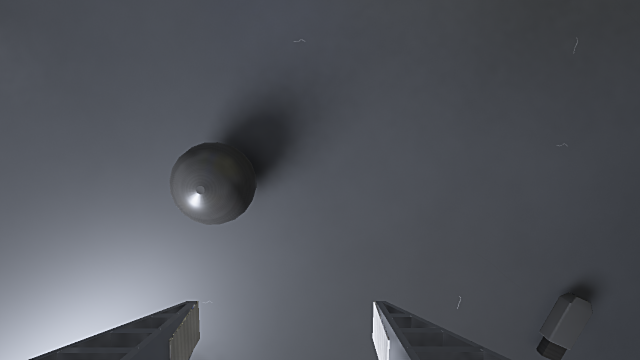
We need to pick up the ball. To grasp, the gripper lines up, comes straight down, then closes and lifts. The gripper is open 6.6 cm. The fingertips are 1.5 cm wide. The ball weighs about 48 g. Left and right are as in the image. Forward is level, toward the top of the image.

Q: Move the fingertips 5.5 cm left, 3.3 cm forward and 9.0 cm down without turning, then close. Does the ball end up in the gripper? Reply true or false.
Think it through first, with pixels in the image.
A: Open fingertips: (159, 193) and (263, 194)
Their height above the table: 3.2 cm
Way in: clear.
The fingers overlap it by 2.1 cm from their tips.
Width at the pads: 5.1 cm
Once gripped, the pads press on it about 10° from head-on.
Weight: about 48 g
Center of mass: (214, 183), 0.6 cm horizontally from the middle of where it's gripped
The pads can hold that.
Answer: true

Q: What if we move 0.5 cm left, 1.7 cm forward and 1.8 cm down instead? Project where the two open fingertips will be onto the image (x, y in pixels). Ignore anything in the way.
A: (199, 259) and (354, 259)

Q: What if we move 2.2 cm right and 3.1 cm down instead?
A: (269, 282) and (407, 282)
